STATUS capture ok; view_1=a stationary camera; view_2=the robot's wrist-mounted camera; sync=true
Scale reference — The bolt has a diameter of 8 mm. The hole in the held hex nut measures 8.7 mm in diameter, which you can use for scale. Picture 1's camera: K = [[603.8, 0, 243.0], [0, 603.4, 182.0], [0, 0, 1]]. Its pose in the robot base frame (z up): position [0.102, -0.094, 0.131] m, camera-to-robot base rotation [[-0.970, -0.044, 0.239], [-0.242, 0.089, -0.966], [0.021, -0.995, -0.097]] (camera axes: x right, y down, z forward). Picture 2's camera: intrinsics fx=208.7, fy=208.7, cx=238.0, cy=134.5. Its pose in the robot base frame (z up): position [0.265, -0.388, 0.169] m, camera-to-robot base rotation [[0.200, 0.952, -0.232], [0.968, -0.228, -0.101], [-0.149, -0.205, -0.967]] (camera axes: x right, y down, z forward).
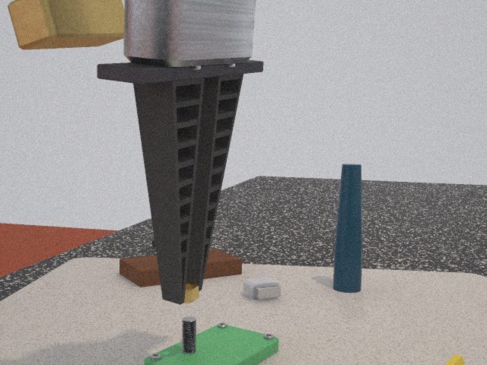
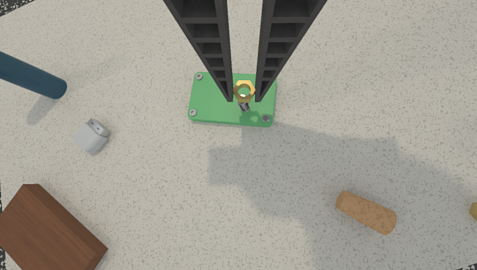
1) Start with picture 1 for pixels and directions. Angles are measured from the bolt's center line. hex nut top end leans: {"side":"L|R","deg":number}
{"side":"L","deg":5.7}

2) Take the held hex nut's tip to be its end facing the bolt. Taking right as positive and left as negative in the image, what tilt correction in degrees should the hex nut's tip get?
-5.7°

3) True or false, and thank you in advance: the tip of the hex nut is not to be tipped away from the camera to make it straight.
True
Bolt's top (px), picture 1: (189, 318)
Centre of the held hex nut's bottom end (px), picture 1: (185, 298)
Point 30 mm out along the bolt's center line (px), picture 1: (189, 264)
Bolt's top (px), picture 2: (241, 99)
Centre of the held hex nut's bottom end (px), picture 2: (244, 93)
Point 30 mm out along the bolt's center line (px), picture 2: (235, 80)
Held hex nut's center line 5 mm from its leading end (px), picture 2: (244, 90)
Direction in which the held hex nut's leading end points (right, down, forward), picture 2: [0.02, 0.17, 0.99]
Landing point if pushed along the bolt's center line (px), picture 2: (246, 99)
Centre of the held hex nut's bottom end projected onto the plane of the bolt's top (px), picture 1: (185, 320)
